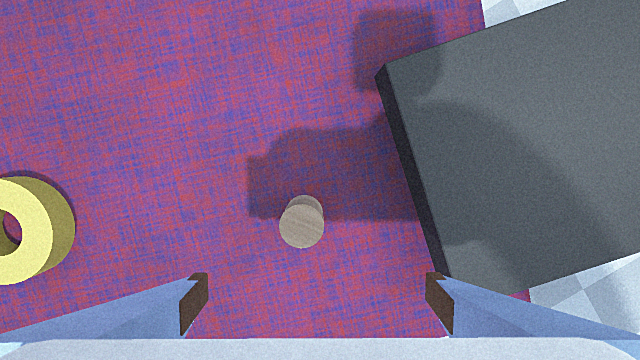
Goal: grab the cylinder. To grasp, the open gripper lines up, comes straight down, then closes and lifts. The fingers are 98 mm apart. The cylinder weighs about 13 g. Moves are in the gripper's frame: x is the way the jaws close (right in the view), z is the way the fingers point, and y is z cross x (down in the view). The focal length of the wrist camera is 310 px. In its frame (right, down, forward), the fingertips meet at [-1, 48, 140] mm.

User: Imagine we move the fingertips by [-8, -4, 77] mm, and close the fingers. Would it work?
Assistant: Yes.

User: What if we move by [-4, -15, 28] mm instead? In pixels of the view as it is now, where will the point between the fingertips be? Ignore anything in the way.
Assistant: [309, 237]

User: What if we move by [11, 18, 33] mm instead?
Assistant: [337, 291]

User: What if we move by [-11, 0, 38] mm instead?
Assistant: [297, 257]

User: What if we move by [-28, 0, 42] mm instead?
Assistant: [269, 255]

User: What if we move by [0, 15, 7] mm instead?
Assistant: [317, 310]

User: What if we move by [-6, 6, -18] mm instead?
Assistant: [301, 320]

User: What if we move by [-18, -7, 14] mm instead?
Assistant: [280, 259]

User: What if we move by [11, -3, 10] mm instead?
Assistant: [340, 270]
